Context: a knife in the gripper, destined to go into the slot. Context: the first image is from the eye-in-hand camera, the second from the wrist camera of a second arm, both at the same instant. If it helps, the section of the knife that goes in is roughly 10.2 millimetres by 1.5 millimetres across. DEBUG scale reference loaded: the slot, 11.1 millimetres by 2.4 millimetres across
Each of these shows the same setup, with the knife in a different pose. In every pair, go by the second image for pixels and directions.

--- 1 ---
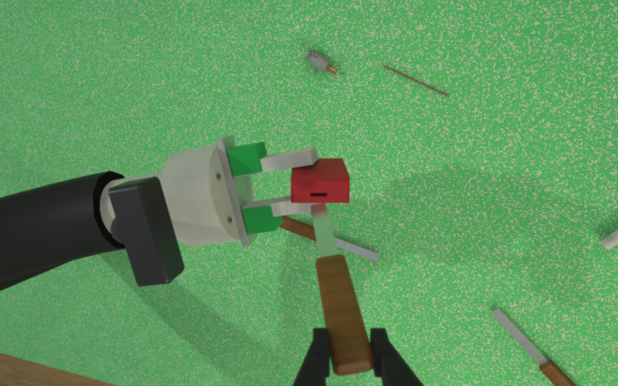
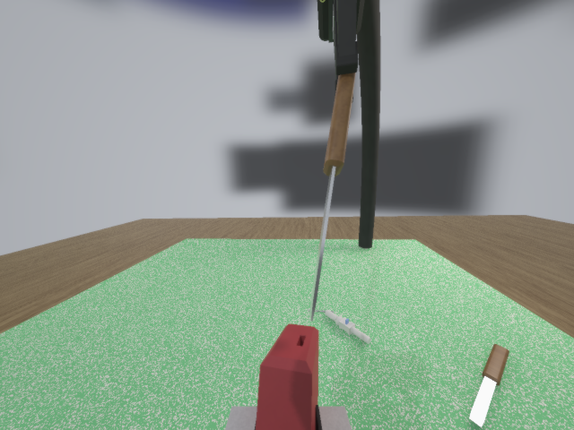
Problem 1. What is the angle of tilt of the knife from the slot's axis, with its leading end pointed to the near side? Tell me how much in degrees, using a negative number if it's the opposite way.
3
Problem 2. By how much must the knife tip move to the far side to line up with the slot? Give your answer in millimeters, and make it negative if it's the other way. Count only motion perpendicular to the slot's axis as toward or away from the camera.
1.4
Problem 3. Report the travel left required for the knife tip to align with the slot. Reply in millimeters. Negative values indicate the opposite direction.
3.9

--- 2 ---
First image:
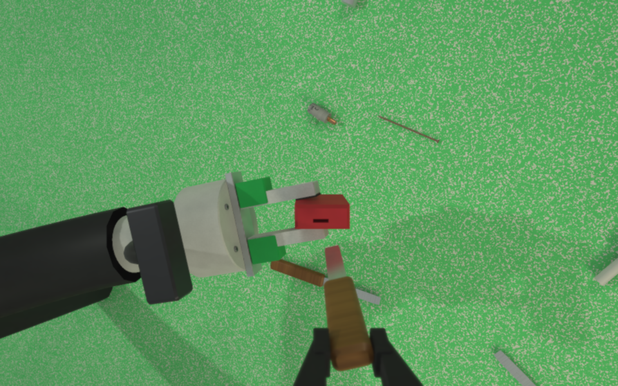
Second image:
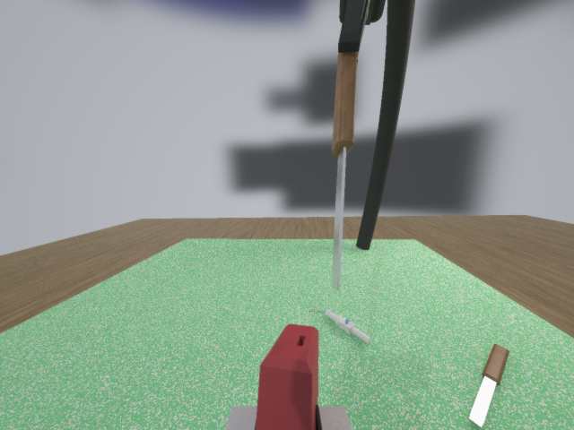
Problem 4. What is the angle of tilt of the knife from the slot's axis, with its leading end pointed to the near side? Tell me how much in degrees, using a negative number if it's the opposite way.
0
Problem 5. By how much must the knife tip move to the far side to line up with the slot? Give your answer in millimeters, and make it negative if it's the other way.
-6.1
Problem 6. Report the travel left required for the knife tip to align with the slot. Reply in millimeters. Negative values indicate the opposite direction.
14.8

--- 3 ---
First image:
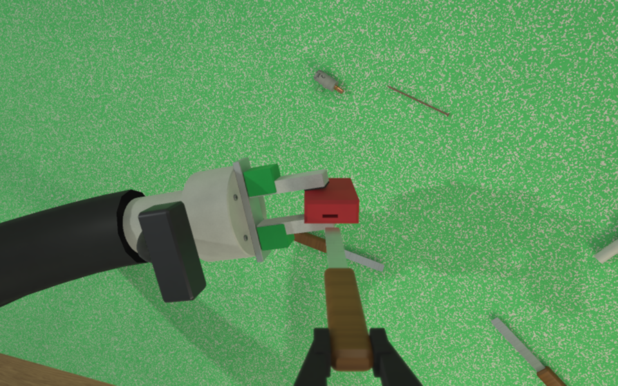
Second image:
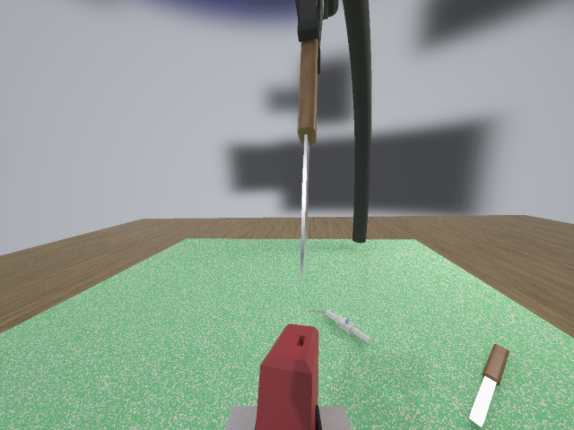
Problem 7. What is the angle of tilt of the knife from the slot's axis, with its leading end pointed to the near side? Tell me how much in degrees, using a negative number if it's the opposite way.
0
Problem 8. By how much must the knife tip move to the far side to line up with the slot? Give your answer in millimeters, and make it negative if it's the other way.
0.0
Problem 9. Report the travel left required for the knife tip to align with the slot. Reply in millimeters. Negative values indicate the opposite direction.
0.0

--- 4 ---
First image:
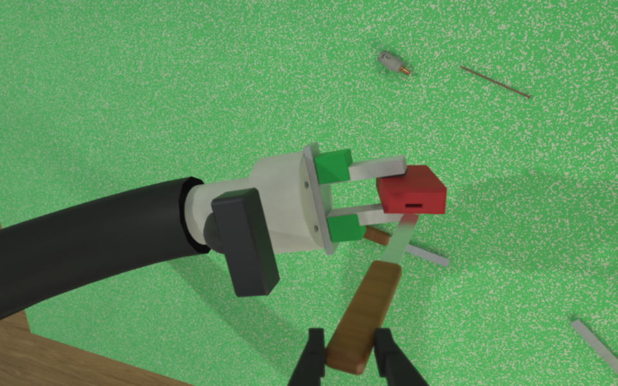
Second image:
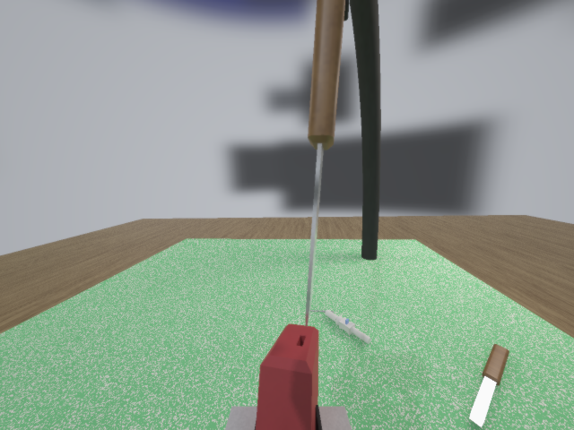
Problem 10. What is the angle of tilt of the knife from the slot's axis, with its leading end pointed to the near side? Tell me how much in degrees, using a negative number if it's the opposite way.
-19
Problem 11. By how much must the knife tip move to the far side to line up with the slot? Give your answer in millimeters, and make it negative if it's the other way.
2.8
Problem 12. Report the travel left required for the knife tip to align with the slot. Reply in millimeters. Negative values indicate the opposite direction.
2.6
